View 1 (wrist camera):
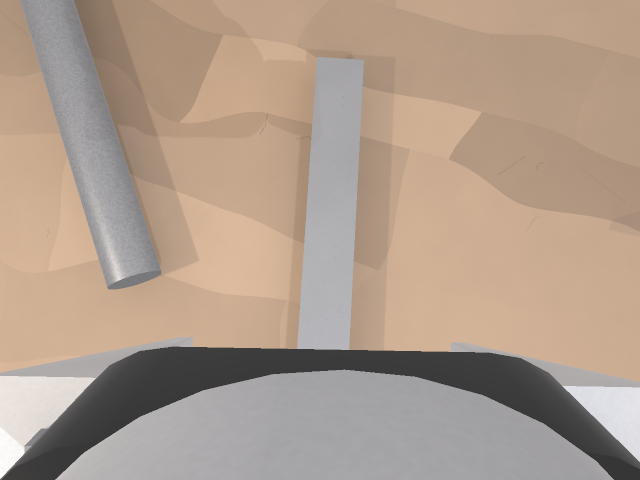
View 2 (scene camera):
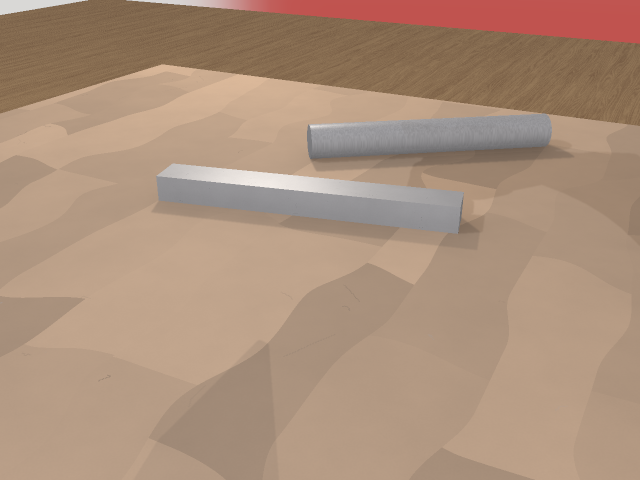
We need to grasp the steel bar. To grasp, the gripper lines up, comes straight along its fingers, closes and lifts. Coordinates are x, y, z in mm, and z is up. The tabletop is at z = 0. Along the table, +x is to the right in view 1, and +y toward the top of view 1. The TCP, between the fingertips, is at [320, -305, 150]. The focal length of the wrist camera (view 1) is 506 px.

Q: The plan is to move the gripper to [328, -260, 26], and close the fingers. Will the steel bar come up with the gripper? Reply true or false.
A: false

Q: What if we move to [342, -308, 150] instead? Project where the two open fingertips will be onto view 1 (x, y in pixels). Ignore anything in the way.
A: [273, 354] and [530, 358]

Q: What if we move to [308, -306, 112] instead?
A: [182, 343] and [384, 346]
